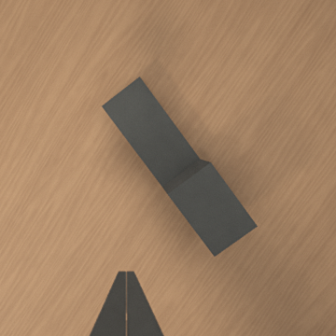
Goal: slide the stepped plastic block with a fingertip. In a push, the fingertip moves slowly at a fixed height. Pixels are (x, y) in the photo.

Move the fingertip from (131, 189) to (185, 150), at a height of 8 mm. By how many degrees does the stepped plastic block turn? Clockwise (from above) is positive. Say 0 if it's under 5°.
35
